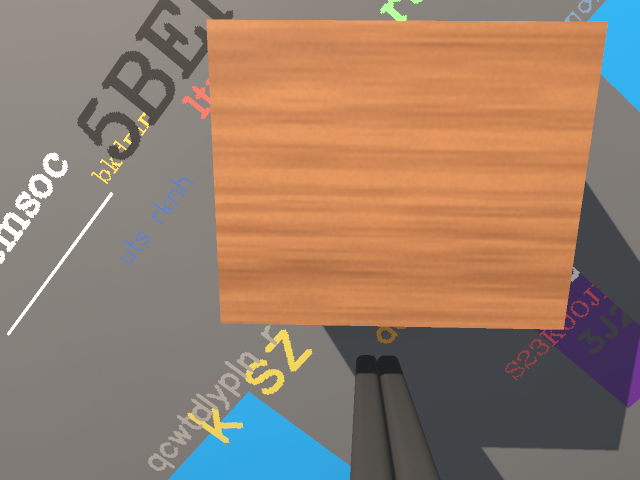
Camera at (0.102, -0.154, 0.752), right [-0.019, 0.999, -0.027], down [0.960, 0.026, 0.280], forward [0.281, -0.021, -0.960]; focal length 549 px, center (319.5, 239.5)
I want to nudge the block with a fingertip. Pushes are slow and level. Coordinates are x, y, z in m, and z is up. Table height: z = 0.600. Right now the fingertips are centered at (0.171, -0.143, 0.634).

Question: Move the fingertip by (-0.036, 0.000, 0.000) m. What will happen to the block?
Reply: It slides along with almost no turn.

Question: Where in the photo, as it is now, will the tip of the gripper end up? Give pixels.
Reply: (383, 235)

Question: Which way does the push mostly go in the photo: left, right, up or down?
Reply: up

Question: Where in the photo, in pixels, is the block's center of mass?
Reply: (382, 159)
